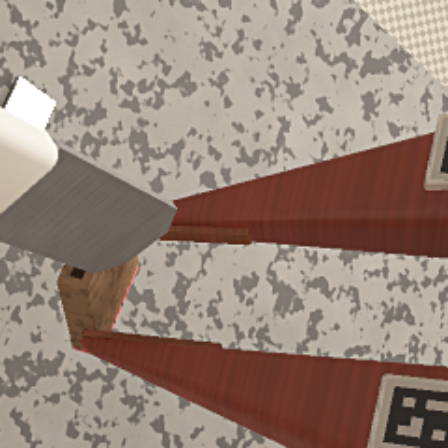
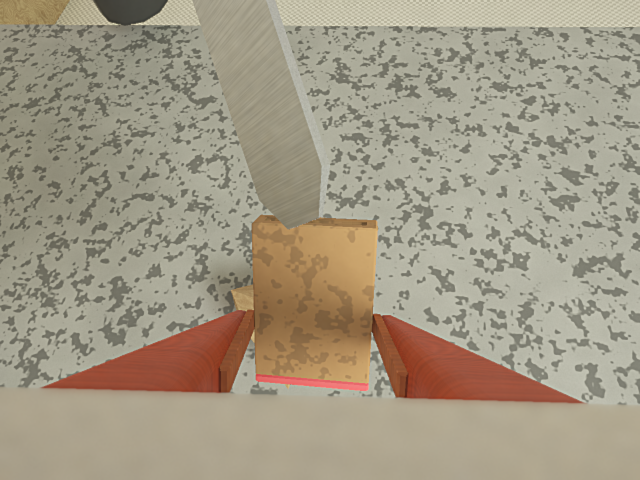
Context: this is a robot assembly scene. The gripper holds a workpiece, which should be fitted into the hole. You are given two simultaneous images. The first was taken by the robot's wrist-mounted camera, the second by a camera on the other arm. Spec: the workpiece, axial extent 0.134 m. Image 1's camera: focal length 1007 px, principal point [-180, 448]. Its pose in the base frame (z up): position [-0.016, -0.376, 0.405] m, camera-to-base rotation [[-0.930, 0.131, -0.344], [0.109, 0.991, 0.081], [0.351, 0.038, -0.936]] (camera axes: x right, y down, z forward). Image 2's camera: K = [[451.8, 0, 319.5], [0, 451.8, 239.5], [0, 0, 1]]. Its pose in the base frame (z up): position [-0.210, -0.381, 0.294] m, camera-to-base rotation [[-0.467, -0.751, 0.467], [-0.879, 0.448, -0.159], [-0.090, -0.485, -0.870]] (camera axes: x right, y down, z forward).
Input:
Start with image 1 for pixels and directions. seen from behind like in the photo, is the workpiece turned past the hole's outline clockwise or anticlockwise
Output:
clockwise
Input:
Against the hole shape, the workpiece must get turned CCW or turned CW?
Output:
CCW
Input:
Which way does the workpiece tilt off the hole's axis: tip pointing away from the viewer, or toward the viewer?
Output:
away
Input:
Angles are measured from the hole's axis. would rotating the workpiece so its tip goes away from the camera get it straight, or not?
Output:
no
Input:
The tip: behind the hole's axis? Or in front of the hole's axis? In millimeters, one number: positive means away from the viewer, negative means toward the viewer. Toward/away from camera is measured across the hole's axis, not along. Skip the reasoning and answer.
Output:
-6.2
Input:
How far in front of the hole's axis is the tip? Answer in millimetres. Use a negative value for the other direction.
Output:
6.2
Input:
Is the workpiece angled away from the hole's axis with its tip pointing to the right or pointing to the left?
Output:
right
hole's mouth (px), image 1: [94, 234]
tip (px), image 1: [147, 244]
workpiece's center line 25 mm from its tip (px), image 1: [98, 224]
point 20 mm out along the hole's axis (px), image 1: [87, 189]
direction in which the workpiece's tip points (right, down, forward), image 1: [0.64, 0.01, 0.77]
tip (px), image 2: [304, 223]
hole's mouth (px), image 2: [315, 221]
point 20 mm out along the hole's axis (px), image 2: [317, 128]
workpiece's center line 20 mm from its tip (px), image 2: [271, 125]
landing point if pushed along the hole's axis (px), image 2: [304, 237]
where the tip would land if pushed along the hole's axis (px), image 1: [147, 250]
